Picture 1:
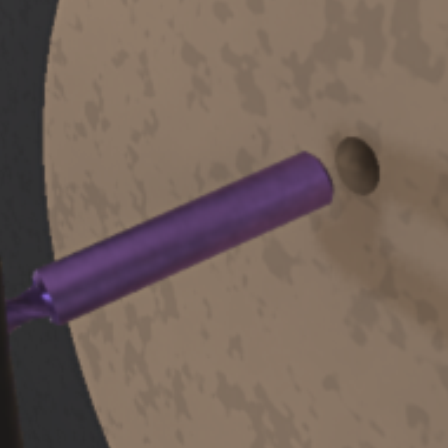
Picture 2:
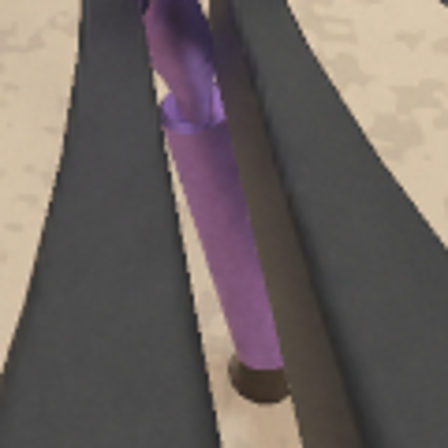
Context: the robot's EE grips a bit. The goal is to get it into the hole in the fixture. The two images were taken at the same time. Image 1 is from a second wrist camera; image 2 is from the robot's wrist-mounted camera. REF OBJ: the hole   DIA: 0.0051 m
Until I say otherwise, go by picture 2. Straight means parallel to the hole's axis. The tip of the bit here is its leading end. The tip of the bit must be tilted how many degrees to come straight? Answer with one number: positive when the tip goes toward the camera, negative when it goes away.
-4°

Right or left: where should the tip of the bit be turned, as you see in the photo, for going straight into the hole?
left

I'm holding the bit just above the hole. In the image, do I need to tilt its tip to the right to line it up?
No
